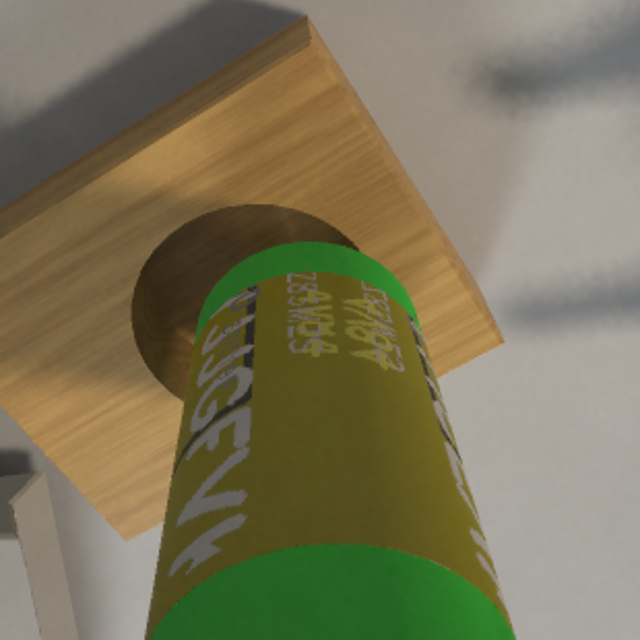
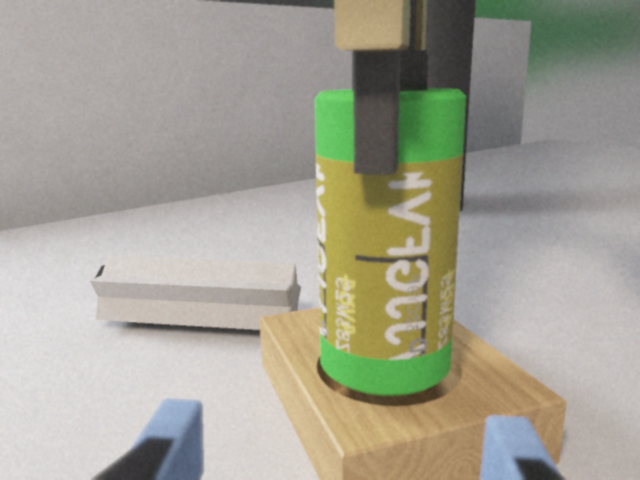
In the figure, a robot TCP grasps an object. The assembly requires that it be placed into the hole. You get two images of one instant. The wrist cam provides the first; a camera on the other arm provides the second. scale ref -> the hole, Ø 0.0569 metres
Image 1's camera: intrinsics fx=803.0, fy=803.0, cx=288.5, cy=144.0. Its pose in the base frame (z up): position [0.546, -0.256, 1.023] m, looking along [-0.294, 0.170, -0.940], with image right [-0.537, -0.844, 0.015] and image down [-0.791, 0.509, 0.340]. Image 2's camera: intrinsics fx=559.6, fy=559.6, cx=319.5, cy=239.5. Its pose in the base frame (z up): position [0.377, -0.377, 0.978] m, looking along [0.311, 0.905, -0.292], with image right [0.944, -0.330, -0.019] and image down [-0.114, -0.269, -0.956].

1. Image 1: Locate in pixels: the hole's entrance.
(257, 319)
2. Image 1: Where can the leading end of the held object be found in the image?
(307, 336)
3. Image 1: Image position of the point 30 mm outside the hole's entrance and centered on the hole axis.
(254, 405)
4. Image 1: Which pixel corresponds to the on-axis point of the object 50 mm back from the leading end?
(319, 514)
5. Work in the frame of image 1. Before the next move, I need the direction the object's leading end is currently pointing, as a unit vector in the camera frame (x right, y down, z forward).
[-0.02, -0.34, 0.94]
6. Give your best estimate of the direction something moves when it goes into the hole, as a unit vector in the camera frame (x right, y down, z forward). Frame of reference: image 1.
[-0.02, -0.34, 0.94]
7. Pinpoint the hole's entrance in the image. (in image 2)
(388, 364)
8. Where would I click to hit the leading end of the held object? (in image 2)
(384, 362)
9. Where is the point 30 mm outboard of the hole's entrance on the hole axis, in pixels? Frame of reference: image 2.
(389, 294)
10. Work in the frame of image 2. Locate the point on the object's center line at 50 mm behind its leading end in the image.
(386, 234)
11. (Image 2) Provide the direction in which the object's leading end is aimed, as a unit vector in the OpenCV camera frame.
[0.02, 0.96, 0.29]
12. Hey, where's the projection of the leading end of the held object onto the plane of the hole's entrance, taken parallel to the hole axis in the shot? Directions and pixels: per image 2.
(384, 379)
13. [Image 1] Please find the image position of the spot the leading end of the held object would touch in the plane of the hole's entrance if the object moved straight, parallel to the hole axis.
(306, 319)
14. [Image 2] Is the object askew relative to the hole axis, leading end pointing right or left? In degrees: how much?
0°
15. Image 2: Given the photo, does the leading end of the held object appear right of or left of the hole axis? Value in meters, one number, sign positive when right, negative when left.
-0.0013
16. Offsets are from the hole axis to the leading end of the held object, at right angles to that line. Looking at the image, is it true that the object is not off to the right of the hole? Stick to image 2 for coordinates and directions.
Yes
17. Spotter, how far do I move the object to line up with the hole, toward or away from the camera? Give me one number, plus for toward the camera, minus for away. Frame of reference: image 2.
-10.9 mm
